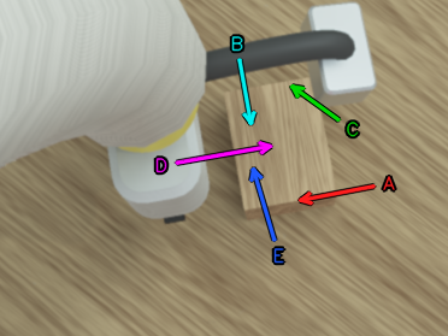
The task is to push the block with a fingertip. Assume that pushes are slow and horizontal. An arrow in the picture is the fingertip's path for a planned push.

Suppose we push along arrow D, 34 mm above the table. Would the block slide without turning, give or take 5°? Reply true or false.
true
